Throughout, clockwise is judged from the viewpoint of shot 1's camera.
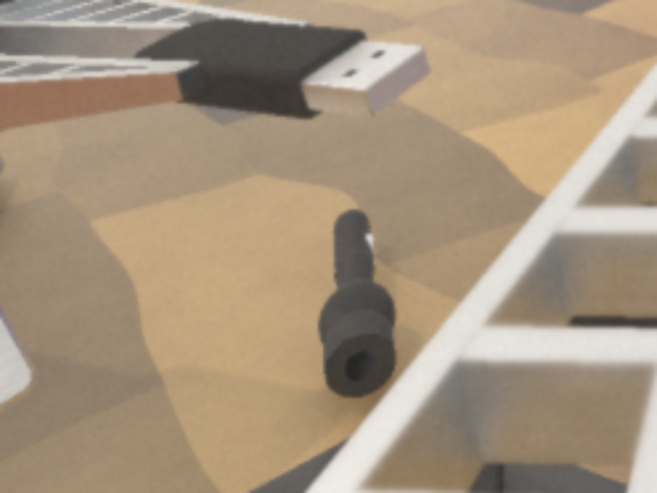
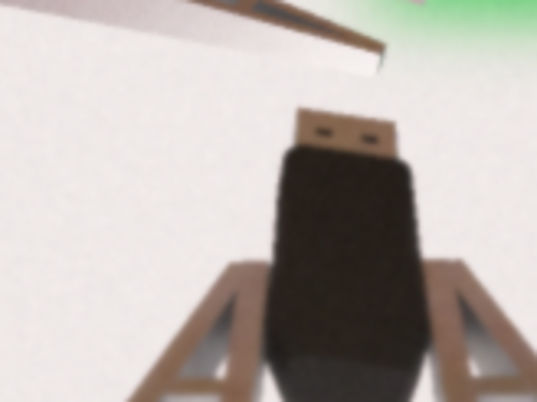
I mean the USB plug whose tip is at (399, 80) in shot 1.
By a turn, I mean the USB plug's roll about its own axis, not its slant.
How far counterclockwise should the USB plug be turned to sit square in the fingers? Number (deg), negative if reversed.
-11
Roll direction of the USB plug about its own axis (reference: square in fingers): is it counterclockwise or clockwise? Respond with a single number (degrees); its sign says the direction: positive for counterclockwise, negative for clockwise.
11
